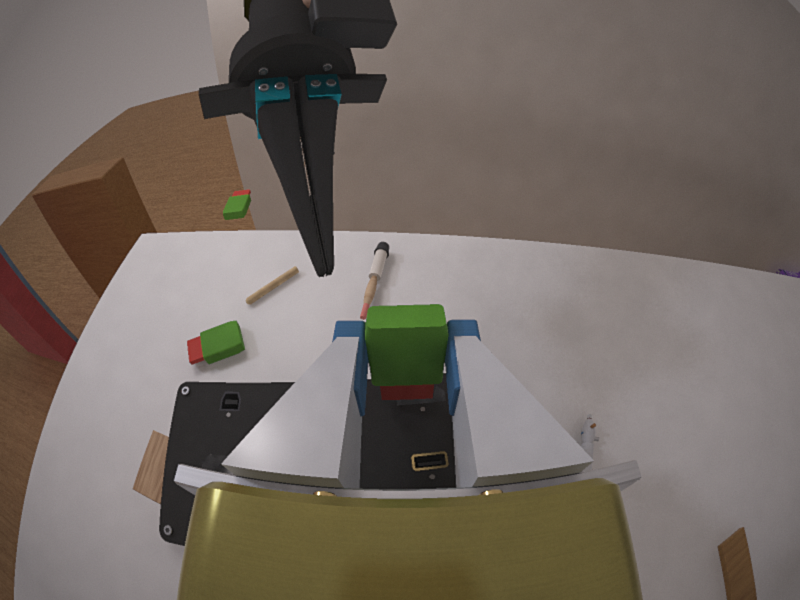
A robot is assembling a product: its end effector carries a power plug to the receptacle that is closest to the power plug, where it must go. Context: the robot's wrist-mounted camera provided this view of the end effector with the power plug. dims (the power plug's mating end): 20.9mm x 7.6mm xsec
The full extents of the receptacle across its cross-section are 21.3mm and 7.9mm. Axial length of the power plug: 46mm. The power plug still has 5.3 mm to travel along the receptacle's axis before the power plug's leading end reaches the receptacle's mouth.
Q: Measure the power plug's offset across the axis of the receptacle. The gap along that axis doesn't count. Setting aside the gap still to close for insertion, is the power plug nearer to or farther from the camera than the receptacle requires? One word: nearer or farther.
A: nearer

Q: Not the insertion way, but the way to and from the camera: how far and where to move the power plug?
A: 1.9 mm farther from the camera

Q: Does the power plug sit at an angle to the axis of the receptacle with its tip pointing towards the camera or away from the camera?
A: Towards

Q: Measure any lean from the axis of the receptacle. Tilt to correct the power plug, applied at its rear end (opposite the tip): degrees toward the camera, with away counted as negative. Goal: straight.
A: 7°

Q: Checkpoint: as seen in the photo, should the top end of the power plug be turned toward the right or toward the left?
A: right

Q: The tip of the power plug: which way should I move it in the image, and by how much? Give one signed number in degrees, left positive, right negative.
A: 4°

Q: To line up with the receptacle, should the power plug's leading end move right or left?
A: Right

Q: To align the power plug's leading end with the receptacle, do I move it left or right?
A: Right
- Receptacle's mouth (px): (420, 395)
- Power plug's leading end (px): (406, 392)
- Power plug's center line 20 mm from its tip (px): (406, 364)
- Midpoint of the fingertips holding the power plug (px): (406, 336)
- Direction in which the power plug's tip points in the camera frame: [0.00, 0.74, 0.67]
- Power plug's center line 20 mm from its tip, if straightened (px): (409, 370)
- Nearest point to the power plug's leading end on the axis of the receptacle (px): (421, 390)
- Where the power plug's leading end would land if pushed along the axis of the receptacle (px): (406, 396)
